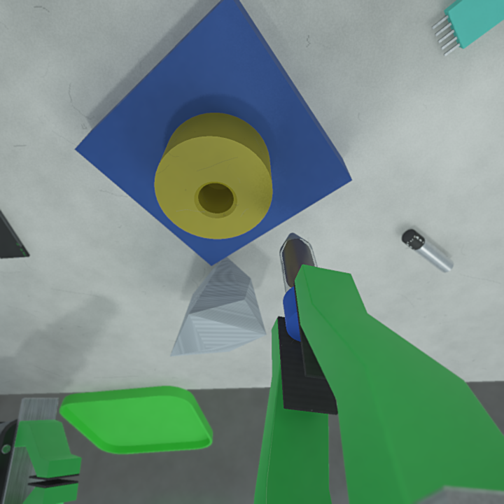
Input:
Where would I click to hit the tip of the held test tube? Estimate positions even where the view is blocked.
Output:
(292, 235)

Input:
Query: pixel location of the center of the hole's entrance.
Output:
(215, 200)

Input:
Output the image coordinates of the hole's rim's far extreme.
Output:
(217, 215)

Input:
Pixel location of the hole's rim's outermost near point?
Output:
(214, 184)

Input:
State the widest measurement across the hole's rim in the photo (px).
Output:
36

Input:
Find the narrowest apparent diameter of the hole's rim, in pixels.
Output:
30

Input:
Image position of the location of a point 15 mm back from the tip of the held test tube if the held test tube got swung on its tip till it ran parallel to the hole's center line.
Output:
(295, 258)

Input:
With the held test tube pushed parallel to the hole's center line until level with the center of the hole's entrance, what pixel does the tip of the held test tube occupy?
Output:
(290, 221)

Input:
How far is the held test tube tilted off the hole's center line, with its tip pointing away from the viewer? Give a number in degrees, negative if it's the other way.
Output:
+5

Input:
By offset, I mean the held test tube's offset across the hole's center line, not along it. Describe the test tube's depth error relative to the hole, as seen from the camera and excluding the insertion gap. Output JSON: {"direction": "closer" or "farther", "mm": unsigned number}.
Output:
{"direction": "farther", "mm": 12.2}

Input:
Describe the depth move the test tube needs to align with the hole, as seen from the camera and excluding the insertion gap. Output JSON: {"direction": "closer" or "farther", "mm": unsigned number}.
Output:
{"direction": "closer", "mm": 12.2}

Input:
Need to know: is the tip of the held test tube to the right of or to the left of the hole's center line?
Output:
Right

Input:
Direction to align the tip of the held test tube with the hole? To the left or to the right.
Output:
Left

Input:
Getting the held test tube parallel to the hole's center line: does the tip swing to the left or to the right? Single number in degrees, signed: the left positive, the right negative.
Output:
-1
